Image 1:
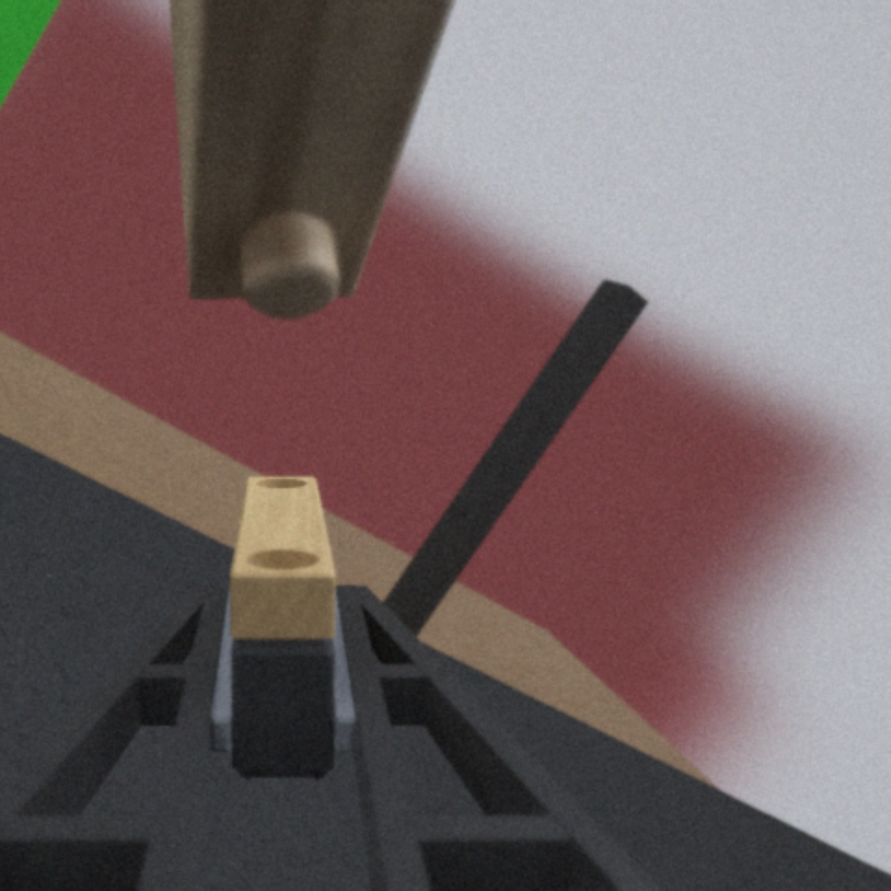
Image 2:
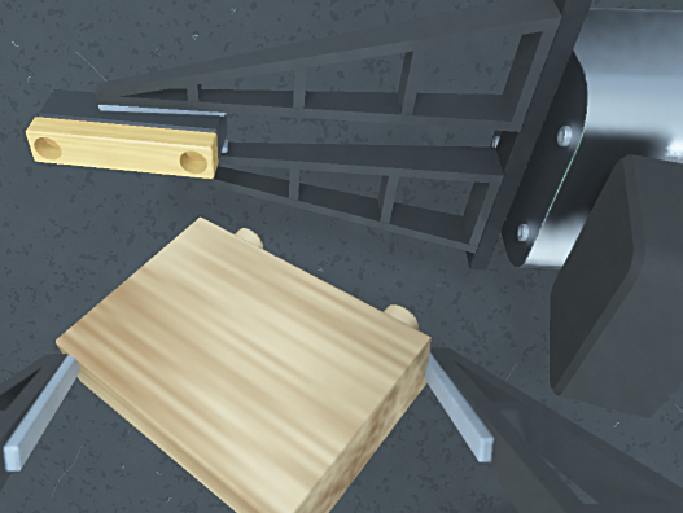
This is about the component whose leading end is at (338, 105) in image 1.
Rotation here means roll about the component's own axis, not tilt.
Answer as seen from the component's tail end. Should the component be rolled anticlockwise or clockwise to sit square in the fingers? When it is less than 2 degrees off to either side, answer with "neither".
Clockwise
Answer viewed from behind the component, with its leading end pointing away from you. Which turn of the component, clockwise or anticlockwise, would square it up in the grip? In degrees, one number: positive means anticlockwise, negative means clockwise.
-11.9
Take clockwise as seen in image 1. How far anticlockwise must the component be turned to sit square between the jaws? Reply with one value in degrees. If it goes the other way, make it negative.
11.9
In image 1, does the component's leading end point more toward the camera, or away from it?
Toward
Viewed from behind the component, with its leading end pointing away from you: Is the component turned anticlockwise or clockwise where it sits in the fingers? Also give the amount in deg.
Anticlockwise, 11.9 degrees
